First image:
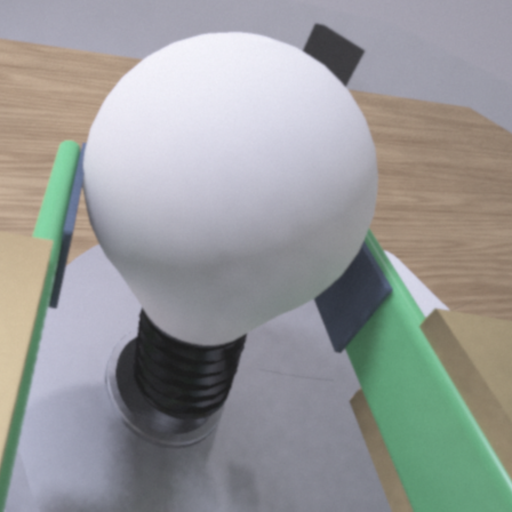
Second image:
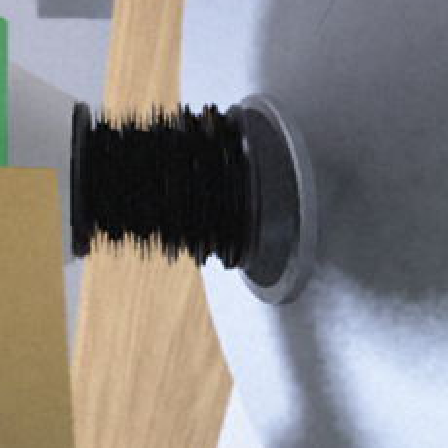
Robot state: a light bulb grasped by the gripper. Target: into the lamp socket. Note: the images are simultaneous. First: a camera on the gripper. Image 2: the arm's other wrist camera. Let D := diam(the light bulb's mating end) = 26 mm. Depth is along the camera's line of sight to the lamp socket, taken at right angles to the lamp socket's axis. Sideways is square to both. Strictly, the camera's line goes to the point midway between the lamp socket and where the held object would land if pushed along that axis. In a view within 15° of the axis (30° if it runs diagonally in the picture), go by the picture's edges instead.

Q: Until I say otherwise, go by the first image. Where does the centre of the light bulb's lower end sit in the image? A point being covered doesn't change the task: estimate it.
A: [181, 375]

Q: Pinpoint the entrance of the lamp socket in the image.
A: [167, 377]

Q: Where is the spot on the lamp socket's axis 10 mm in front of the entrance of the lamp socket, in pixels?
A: [178, 355]

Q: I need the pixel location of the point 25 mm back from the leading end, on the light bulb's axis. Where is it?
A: [196, 302]

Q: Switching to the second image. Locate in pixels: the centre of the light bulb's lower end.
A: [244, 185]

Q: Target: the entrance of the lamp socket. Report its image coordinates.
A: [253, 195]

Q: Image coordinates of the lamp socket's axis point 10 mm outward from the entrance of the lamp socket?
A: [189, 194]

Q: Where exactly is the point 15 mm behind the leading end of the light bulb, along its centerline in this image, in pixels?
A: [144, 181]

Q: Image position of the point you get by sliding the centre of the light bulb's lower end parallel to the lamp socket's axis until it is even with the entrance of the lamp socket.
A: [259, 185]

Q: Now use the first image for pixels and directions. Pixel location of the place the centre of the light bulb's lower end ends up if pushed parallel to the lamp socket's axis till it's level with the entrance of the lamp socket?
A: [179, 380]

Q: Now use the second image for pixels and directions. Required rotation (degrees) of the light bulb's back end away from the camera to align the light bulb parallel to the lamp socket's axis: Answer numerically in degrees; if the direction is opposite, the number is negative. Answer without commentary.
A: -11

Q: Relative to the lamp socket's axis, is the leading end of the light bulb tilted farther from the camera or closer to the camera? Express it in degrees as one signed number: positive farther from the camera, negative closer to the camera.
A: -11

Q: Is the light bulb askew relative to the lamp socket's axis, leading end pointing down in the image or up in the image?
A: Down

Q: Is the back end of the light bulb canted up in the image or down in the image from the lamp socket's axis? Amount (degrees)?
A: 2° up

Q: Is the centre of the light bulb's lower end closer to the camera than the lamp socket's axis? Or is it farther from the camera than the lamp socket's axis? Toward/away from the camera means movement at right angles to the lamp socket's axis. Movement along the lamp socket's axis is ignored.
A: Closer

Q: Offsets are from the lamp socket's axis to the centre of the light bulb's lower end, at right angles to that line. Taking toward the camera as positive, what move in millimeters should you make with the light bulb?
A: -2.8 mm
